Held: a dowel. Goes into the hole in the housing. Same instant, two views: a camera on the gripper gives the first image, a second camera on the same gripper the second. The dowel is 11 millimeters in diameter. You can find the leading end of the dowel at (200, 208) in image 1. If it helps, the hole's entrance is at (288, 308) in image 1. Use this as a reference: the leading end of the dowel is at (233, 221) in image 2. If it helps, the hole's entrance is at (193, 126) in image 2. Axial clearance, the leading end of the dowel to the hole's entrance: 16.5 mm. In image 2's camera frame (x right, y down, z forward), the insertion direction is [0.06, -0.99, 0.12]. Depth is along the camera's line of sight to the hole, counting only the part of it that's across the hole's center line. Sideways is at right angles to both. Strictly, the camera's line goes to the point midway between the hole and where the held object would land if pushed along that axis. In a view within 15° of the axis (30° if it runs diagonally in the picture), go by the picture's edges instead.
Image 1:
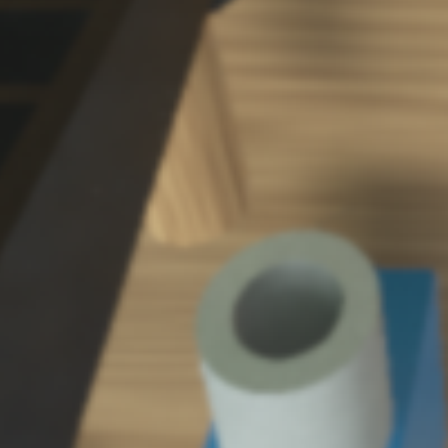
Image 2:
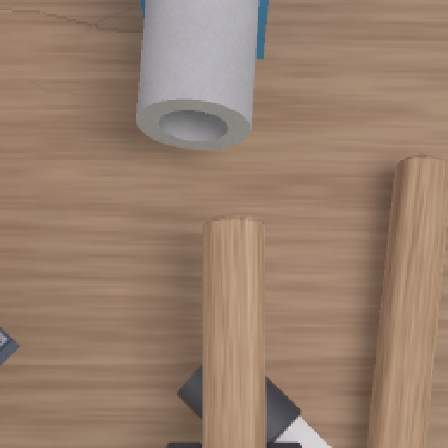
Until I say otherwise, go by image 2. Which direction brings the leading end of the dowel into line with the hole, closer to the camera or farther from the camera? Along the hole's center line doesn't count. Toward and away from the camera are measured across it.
closer
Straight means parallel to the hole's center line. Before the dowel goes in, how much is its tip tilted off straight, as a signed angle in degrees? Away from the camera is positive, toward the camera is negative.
-2.8°
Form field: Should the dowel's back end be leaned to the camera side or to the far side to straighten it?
The back end should be leaned 2.8° to the camera side.
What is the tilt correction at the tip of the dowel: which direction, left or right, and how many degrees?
Right, 3.8°
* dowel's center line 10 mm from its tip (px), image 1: (183, 145)
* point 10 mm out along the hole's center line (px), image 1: (279, 256)
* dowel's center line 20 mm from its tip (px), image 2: (233, 335)
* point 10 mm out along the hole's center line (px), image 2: (189, 180)
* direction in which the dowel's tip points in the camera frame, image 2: [0.00, -1.00, 0.07]
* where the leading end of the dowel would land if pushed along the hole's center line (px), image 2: (239, 132)
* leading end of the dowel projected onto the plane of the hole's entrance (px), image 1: (218, 296)
